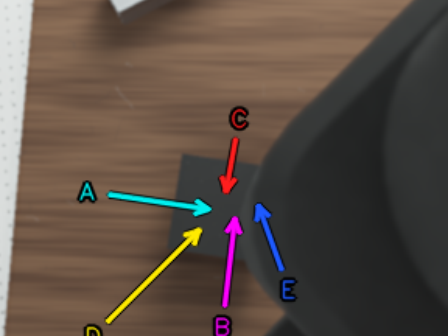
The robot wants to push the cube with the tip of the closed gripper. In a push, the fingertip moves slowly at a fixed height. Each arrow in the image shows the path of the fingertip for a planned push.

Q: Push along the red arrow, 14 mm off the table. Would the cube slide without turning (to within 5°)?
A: Yes
